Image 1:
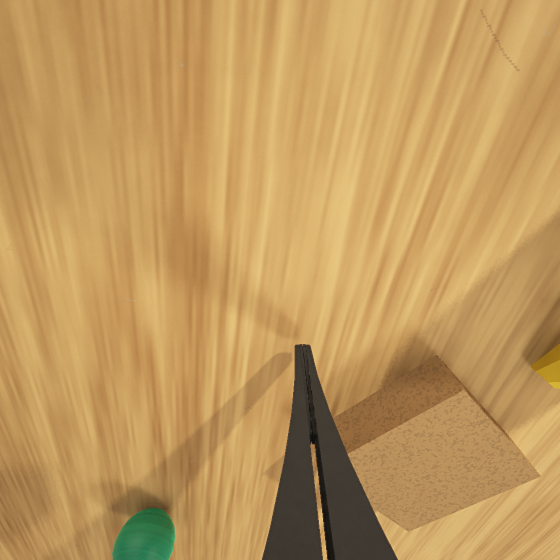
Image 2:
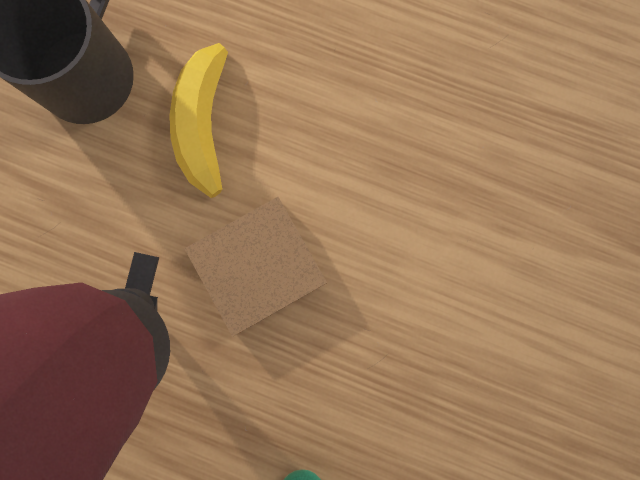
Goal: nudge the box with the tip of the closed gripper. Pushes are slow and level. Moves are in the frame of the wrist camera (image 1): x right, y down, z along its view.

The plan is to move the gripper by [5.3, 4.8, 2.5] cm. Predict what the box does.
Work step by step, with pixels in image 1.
The push goes from [302, 348] to [397, 427].
In image 1, it goes mostly right.
The center of mass is at [421, 452]. Projected to the push's height, it's at [416, 443].
The push's line passes through the center of mass.
Pushing right, through the center of mass, slides it with almost no turn.
Answer: It slides along with almost no turn.
